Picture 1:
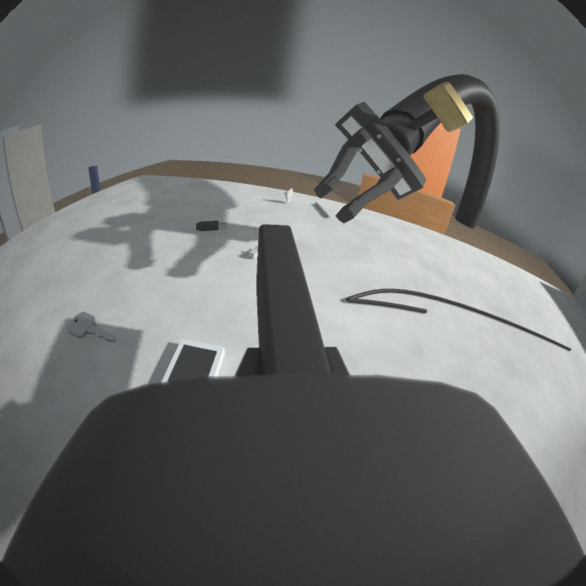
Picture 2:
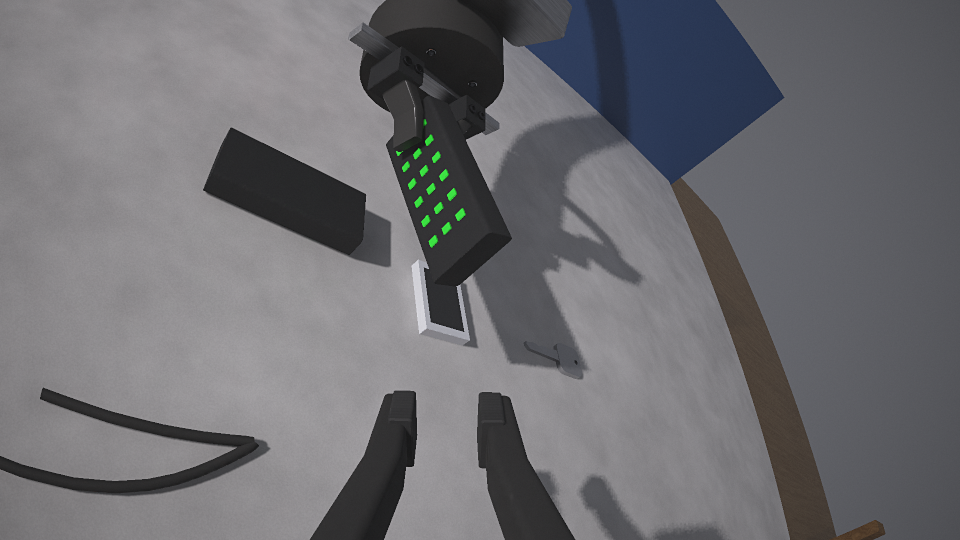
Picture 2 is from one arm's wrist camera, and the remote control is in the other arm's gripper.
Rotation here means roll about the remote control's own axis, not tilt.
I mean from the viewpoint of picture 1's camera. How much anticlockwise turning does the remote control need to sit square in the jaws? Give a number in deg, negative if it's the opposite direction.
8
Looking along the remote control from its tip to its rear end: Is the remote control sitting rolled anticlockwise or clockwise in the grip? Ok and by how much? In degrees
Anticlockwise, 8 degrees
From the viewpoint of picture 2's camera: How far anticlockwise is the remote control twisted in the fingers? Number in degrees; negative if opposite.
8
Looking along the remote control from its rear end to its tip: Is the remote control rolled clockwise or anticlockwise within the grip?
Clockwise
